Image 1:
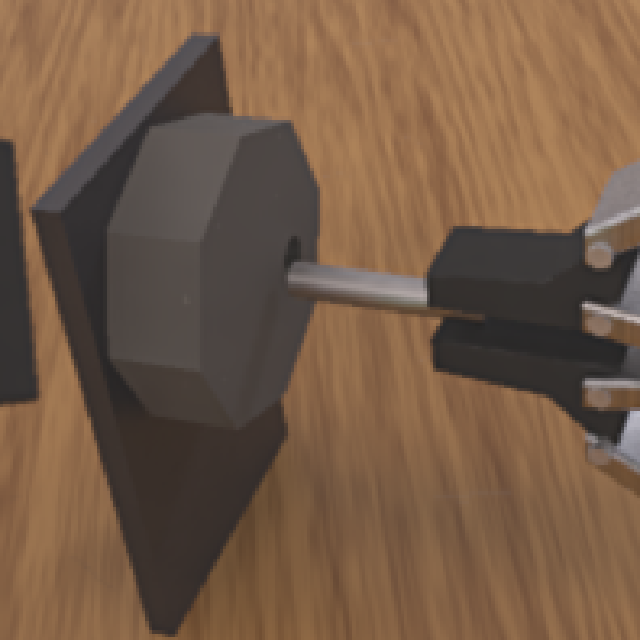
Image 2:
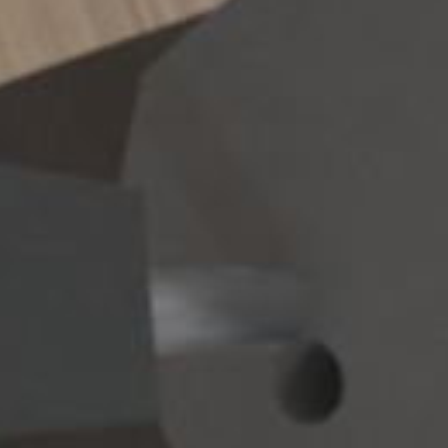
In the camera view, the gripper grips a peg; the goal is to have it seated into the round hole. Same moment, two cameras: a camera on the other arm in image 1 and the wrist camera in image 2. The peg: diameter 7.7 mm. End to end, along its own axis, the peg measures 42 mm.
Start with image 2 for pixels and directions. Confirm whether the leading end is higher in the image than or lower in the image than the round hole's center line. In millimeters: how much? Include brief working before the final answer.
Leading end at (277, 308), round hole at (307, 382)
Gap along the axis ≈ 3.3 mm
Pushed straight in, it lands at (296, 308)
Its miss has a component of 74.6 px toward the top of the picture
Scale that way ≈ 9.88 px/mm
Offset = 74.6 / 9.88 = 7.6 mm
Answer: 7.6 mm higher
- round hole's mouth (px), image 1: (292, 256)
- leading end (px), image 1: (294, 279)
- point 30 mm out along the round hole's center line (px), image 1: (427, 272)
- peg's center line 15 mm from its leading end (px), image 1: (362, 288)
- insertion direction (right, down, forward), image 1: [-0.93, -0.13, 0.34]
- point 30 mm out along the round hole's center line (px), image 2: (104, 403)
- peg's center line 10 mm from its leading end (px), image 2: (214, 310)
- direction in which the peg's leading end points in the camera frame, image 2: [0.45, -0.04, 0.89]
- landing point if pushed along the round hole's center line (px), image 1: (279, 277)
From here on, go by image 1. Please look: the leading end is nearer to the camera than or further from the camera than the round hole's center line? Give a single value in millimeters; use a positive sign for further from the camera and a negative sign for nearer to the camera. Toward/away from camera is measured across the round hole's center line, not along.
-5.9
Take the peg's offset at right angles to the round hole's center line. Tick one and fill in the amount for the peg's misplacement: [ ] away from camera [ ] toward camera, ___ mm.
Toward camera, 5.9 mm
